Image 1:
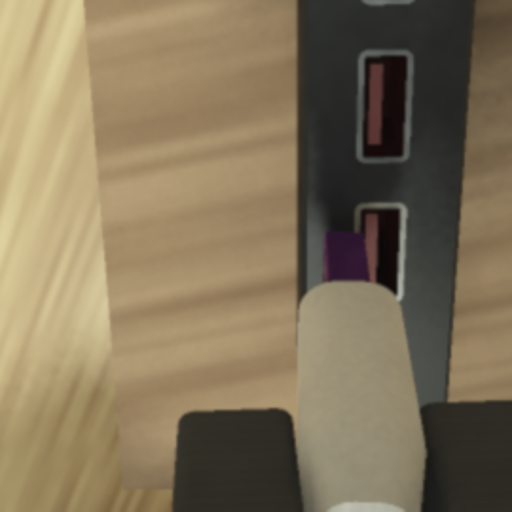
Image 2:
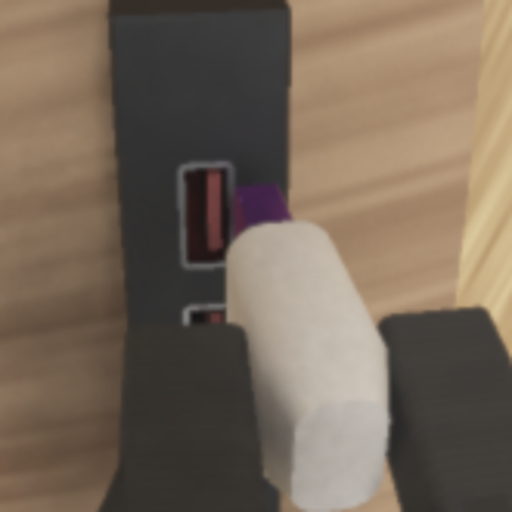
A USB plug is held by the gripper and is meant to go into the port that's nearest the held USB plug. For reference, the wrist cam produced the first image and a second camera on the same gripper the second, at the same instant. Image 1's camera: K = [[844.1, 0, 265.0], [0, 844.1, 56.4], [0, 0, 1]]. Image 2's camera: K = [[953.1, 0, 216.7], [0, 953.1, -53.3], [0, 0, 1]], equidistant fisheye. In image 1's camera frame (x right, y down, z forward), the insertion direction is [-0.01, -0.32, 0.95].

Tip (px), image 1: (342, 276)
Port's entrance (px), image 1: (379, 253)
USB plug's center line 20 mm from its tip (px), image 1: (352, 405)
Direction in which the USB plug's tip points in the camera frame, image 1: [0.04, -0.35, 0.94]
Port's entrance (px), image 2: (207, 216)
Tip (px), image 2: (255, 234)
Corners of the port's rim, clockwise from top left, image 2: (183, 168), (228, 166), (229, 262), (186, 264)
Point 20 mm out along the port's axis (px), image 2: (225, 325)
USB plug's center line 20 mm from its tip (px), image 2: (295, 342)
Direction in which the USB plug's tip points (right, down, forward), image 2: [-0.14, -0.21, 0.97]
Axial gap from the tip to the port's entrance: 4.4 mm
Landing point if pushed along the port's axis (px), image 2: (250, 213)
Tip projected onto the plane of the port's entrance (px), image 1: (339, 255)

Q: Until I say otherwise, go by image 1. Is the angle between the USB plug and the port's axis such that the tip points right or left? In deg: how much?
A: 3 degrees right

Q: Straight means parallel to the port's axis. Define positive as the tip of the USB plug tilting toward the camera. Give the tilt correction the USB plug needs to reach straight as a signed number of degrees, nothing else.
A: -2

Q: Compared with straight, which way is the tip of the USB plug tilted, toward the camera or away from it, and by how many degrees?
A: Toward the camera, 2°

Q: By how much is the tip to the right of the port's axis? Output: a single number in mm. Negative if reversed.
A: -4.7

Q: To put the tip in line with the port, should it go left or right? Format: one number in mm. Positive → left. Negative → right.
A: -4.7

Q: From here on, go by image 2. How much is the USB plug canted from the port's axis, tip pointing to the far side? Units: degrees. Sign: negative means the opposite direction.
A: 2
